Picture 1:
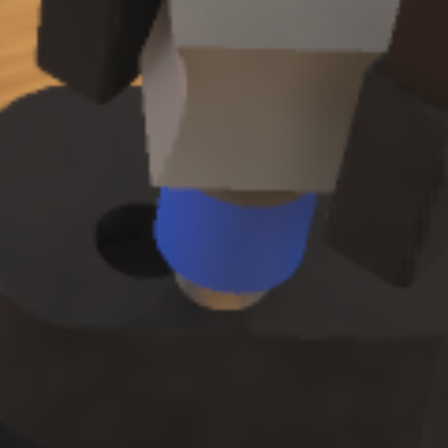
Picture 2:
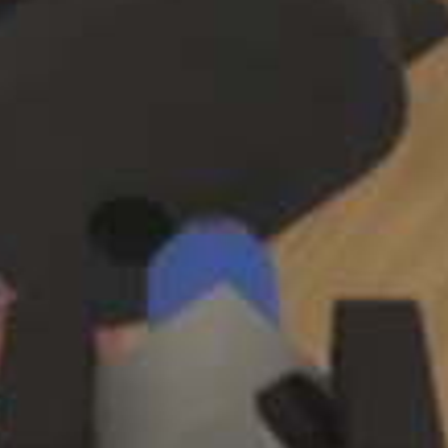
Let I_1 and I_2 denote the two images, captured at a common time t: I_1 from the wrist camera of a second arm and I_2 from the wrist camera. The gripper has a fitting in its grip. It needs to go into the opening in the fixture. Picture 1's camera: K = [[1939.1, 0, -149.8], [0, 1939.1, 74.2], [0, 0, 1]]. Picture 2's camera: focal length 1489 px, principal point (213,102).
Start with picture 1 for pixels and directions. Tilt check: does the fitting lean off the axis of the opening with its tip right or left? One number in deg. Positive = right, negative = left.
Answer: 0

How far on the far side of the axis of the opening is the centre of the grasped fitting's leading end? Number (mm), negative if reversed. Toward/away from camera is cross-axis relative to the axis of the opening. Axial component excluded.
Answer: -4.1

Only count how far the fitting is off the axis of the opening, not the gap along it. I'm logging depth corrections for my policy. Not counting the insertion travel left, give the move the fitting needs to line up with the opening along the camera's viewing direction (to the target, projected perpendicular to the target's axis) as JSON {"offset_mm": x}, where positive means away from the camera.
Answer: {"offset_mm": 4.1}

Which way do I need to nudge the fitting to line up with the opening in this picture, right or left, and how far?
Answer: Left, 7.1 mm

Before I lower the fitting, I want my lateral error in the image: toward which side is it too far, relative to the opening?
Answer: The right.

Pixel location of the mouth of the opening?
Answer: (143,240)

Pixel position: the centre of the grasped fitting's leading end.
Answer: (221,274)

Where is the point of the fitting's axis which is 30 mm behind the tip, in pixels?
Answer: (274,18)

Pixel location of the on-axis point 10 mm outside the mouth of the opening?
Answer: (155,163)

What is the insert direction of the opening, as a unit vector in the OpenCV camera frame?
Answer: [0.00, 0.71, 0.70]

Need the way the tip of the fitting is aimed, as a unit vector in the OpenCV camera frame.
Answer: [0.00, 0.71, 0.70]

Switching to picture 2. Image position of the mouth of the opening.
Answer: (131,231)

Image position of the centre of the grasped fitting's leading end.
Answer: (213,247)

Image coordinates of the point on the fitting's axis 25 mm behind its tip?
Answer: (213,430)

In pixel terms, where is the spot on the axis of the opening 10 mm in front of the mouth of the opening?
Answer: (126,295)

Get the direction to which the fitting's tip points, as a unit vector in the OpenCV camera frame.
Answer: [0.00, -0.53, 0.85]

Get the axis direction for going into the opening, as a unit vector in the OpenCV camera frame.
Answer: [0.00, -0.53, 0.85]

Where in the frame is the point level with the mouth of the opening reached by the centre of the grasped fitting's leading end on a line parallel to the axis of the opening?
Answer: (213,233)

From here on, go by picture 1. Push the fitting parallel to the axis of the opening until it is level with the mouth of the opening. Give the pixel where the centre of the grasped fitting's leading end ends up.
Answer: (217,291)
